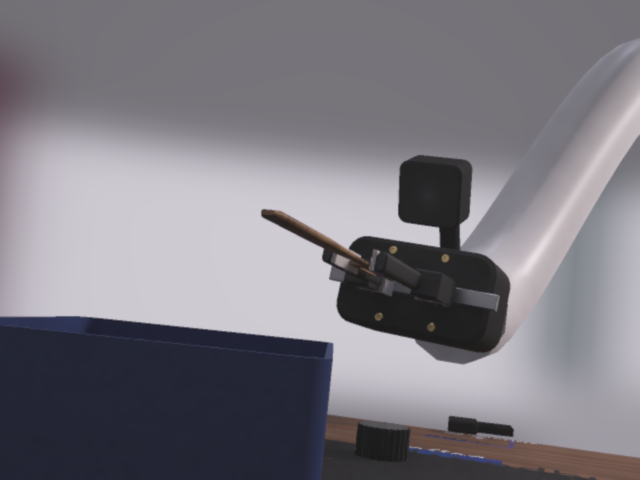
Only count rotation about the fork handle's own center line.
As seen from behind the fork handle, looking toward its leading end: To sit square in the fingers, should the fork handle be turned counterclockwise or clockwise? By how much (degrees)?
counterclockwise, 3°
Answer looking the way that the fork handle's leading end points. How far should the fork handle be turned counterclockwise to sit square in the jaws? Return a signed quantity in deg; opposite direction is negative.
3
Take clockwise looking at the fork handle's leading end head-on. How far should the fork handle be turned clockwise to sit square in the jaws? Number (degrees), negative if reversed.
3
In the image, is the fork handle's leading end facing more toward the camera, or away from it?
toward
